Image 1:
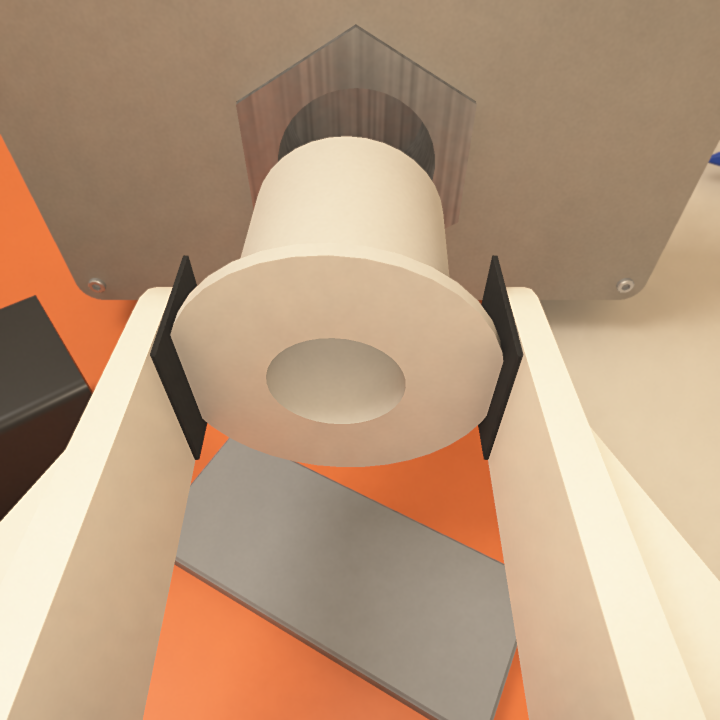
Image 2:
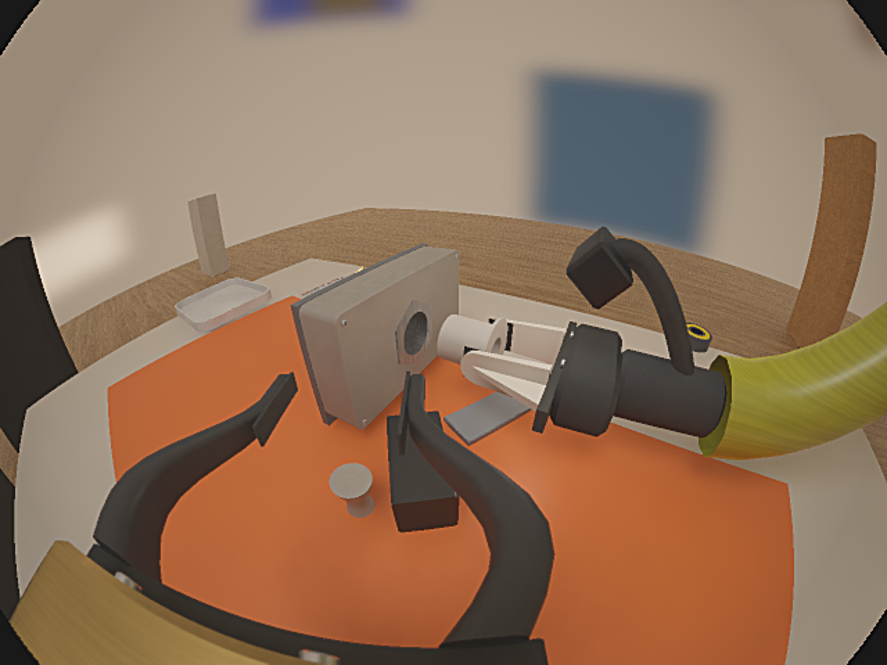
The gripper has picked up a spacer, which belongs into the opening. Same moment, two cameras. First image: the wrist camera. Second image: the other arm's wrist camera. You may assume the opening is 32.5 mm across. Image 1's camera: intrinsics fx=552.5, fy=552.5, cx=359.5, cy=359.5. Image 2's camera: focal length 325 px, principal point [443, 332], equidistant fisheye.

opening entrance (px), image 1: [356, 168]
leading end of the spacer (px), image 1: [349, 225]
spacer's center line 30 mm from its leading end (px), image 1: [337, 361]
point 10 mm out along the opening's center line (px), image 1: [356, 195]
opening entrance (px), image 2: [416, 333]
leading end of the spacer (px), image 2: [449, 336]
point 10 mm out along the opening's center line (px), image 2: [428, 336]
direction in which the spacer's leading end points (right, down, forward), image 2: [-0.86, -0.26, 0.44]
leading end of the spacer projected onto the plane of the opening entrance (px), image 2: [415, 328]
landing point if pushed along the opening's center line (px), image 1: [351, 145]
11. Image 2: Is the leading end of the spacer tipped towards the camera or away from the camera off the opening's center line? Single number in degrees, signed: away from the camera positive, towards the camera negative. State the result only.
1
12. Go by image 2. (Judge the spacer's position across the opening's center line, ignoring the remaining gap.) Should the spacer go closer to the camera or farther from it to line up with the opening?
Farther
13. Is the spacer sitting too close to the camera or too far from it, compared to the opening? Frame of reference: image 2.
Too close
